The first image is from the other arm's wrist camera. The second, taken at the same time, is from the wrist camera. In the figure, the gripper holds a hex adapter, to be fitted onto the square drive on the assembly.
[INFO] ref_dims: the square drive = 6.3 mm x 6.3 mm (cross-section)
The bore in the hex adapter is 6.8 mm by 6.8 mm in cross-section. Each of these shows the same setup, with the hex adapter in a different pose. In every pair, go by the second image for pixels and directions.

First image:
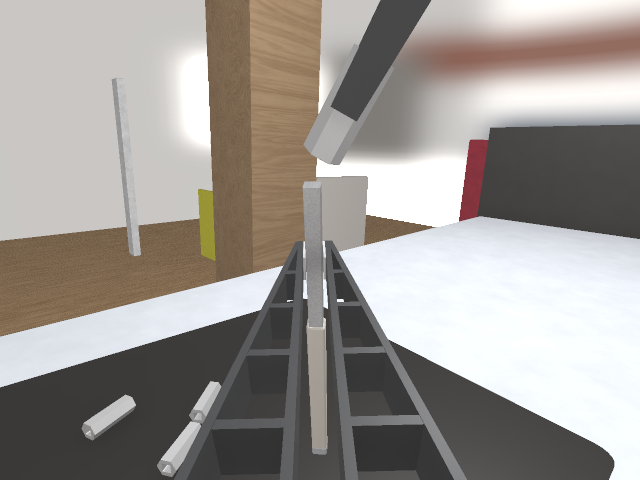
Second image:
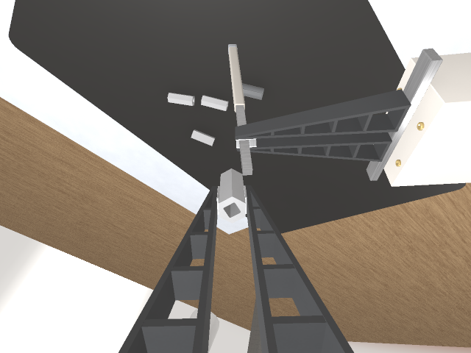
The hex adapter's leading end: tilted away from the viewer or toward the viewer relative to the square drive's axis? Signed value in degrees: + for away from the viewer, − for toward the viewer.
29
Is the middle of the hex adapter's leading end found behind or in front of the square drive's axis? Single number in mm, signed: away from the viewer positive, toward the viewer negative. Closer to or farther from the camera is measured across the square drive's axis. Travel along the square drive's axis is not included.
-3
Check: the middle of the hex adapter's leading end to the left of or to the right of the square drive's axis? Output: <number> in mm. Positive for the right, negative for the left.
-11
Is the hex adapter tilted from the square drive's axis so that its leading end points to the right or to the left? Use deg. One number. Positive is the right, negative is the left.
0
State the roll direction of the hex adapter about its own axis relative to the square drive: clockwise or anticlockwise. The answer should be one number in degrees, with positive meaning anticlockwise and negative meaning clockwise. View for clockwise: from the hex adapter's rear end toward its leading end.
29
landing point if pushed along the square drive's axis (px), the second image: [230, 170]
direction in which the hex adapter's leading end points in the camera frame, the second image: [-0.01, -0.41, 0.91]

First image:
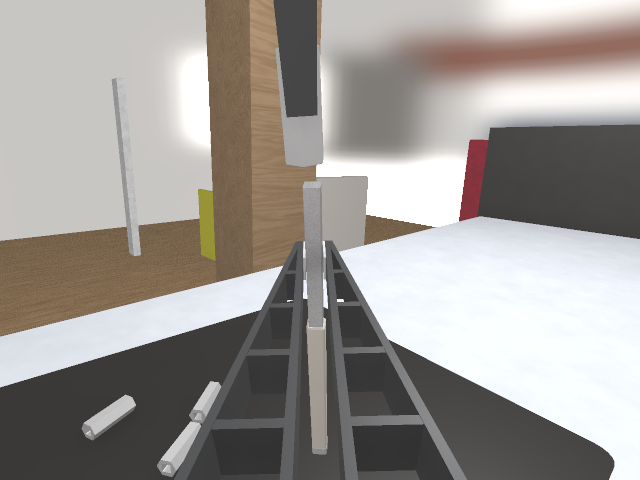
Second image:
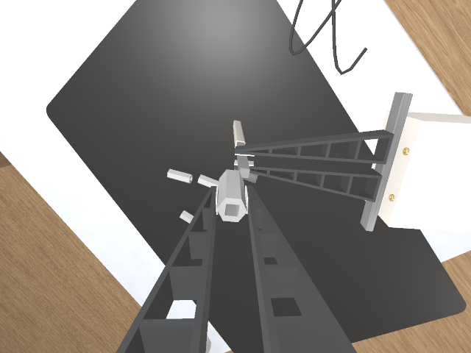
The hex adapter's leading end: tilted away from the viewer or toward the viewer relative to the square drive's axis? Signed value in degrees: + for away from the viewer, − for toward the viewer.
-1
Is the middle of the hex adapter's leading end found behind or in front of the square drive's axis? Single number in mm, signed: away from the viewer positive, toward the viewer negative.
1
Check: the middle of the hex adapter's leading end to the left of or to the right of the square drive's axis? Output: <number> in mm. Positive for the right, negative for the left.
-9
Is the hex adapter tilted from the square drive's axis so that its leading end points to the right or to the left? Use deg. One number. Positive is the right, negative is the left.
0
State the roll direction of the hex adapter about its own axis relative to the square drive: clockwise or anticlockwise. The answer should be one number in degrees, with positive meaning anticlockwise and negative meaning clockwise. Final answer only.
2
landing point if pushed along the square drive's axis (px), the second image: [231, 176]
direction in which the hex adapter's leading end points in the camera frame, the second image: [-0.01, -0.41, 0.91]

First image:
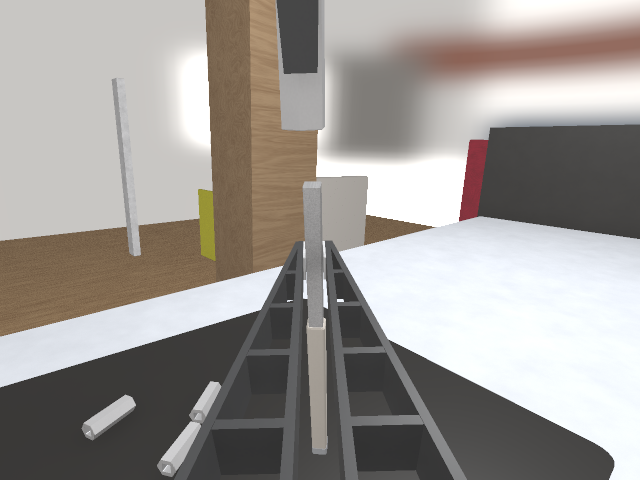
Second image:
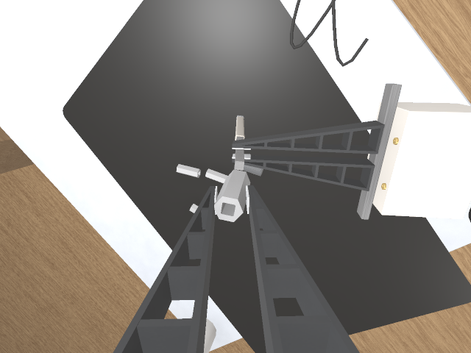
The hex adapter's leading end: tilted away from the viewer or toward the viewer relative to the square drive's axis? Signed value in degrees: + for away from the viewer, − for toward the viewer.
1
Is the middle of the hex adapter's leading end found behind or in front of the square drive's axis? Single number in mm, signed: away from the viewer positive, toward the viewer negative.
2
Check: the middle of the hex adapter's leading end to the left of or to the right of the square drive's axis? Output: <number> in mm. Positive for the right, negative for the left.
0
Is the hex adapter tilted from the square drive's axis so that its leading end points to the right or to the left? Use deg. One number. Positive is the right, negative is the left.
7
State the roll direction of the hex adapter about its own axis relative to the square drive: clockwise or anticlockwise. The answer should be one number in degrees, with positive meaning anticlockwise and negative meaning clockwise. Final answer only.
-2
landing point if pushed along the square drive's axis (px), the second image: [238, 168]
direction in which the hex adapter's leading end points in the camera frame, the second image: [0.16, -0.40, 0.91]

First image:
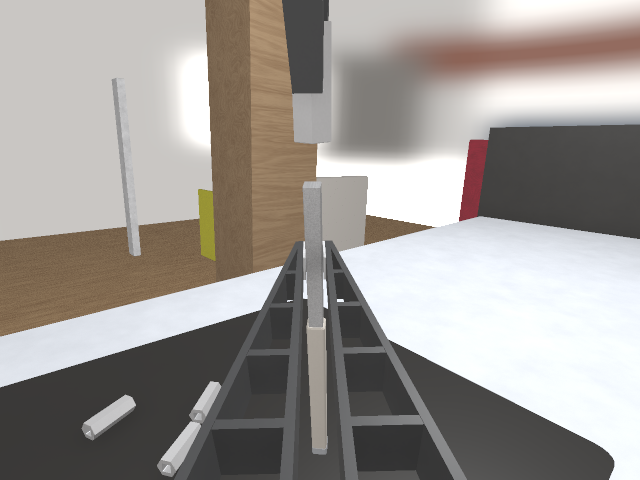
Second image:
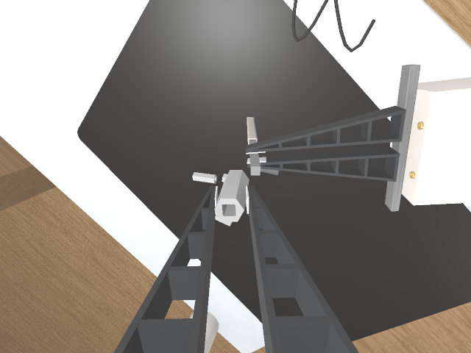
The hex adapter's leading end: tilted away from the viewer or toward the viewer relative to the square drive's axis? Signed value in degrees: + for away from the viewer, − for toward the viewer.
0
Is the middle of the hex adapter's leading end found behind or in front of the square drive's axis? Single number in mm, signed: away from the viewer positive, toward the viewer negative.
0
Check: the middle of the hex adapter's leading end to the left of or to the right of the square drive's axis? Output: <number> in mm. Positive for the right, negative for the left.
-12
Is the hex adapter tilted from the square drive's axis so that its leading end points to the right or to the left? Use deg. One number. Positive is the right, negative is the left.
5
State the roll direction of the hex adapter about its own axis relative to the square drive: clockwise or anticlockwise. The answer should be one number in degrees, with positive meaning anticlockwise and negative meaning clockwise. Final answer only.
3
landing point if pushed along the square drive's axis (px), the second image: [237, 171]
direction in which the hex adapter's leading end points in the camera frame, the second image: [0.12, -0.42, 0.90]
